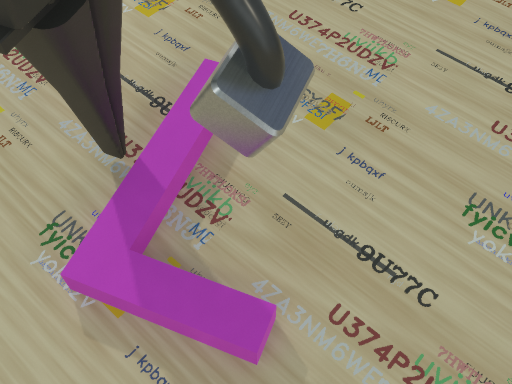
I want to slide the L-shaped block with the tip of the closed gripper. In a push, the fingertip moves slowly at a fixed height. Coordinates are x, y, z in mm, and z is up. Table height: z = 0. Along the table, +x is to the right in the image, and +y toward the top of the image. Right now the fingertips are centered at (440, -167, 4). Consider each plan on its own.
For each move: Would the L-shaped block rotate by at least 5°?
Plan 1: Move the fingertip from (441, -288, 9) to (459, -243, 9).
No
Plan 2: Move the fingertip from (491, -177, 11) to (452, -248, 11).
No
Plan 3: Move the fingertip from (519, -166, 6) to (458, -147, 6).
Yes
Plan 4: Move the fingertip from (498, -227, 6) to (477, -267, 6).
Yes
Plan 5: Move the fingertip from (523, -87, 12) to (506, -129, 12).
No
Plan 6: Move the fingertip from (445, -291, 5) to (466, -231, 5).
No
